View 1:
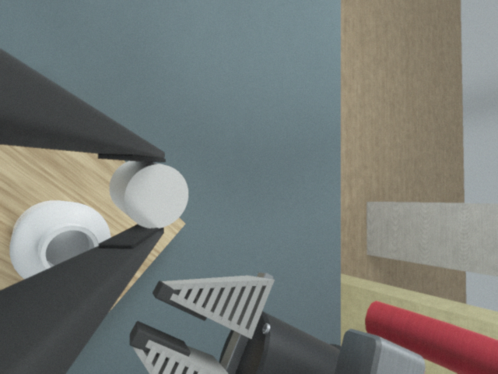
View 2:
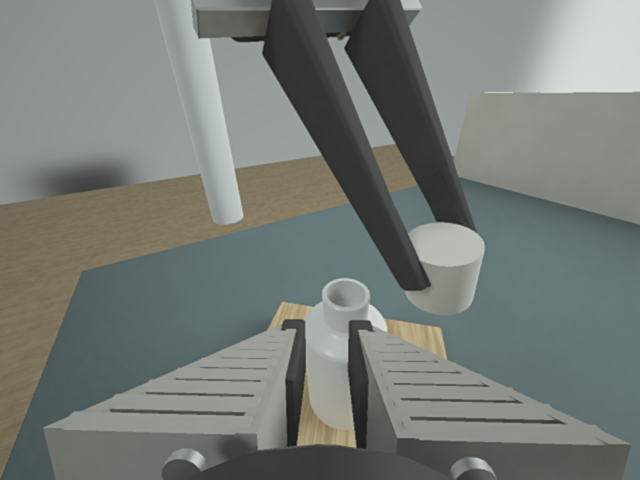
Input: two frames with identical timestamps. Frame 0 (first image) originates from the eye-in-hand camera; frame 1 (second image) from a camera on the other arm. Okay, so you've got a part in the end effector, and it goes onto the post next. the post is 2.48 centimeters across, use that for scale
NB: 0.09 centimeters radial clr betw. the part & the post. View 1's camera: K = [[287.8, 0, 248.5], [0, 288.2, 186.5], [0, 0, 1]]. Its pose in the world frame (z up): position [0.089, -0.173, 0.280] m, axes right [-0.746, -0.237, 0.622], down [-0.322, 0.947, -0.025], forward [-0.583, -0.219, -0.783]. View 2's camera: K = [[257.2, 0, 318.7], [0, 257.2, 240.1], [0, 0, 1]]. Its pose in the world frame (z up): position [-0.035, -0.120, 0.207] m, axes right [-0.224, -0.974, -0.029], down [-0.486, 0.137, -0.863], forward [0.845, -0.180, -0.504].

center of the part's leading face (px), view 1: [139, 187]
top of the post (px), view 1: [71, 251]
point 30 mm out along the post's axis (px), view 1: [81, 262]
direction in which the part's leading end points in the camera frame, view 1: [-0.61, -0.15, 0.78]
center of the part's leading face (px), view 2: [437, 290]
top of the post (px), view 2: [345, 292]
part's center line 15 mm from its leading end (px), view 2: [439, 266]
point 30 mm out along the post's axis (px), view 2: [347, 243]
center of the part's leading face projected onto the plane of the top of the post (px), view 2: [433, 303]
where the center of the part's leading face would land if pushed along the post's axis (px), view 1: [134, 187]
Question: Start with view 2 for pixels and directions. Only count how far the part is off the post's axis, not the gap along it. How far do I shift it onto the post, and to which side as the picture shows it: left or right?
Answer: 42.6 mm to the left
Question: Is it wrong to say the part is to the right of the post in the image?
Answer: No
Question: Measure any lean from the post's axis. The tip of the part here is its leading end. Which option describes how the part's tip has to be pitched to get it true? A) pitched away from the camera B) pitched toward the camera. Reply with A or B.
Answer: B
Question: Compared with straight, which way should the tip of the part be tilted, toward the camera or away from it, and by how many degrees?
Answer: Toward the camera, 8°
